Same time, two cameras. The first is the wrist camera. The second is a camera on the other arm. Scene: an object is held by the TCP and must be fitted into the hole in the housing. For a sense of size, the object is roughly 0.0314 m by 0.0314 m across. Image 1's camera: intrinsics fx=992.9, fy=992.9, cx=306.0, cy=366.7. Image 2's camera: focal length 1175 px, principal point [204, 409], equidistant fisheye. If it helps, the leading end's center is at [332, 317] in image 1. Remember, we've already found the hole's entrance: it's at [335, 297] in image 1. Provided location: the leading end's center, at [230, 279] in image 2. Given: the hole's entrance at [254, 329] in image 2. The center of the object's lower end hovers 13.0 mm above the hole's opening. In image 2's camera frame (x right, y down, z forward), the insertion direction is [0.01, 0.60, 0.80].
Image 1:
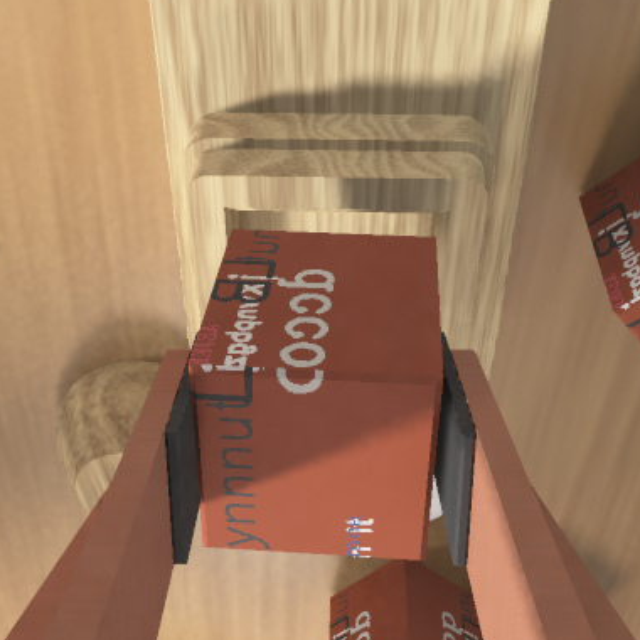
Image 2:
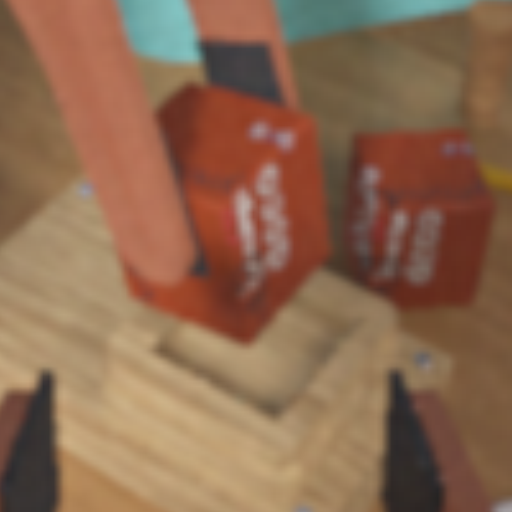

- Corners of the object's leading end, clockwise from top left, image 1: [238, 231], [430, 239], [417, 395], [244, 386]
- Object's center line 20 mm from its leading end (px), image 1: [323, 388]
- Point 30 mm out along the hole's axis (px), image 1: [332, 418]
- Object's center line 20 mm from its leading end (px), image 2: [217, 209]
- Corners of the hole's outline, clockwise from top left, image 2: [235, 255], [355, 316], [274, 412], [149, 343]
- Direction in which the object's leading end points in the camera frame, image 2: [0.15, 0.63, 0.76]
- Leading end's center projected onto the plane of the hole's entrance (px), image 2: [230, 318]
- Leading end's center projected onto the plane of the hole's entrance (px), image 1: [333, 269]
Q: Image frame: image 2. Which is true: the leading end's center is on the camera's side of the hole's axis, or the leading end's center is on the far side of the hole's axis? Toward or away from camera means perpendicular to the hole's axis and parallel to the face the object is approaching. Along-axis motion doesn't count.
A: Far side
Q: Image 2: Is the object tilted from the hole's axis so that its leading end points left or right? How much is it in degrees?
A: 8° right
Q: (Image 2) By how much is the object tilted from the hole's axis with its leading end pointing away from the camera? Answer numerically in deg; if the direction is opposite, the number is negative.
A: -2
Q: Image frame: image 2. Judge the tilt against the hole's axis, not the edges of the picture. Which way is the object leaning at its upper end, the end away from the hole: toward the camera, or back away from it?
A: Back away from it
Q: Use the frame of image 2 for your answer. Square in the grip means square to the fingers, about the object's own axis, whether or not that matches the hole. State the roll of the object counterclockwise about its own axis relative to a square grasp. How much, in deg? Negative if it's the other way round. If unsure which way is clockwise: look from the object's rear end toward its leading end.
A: 0
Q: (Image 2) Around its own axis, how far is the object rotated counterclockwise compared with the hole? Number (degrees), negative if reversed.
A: 0
